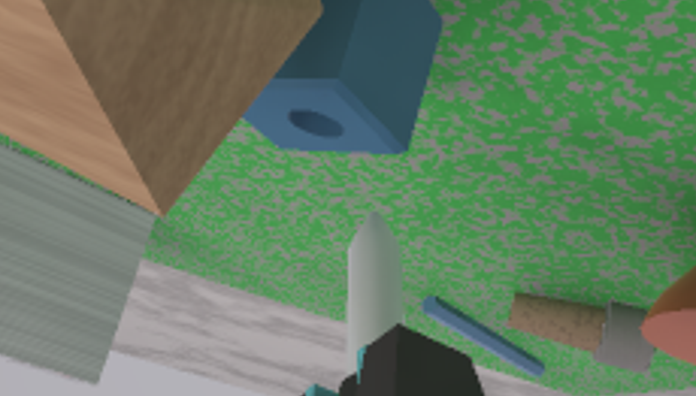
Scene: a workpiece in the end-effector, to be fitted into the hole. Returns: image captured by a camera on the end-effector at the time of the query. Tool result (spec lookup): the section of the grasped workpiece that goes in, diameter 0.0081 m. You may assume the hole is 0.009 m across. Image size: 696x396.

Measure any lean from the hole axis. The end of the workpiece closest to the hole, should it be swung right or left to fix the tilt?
It should be swung right.

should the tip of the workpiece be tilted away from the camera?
no

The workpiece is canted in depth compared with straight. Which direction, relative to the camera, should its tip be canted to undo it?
Toward the camera

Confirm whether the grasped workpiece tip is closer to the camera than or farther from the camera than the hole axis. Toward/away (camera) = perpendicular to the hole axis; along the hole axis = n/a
farther

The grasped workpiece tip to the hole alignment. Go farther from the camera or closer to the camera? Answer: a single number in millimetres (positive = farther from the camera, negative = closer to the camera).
-6.6

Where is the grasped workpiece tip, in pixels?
[374, 215]

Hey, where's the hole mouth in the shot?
[315, 124]

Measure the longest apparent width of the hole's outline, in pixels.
59

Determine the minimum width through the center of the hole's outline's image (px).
22

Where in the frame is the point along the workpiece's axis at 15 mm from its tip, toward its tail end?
[374, 290]

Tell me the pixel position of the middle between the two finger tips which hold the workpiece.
[369, 379]

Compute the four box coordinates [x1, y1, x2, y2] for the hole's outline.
[287, 109, 343, 137]

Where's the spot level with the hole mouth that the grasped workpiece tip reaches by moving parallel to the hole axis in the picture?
[389, 162]
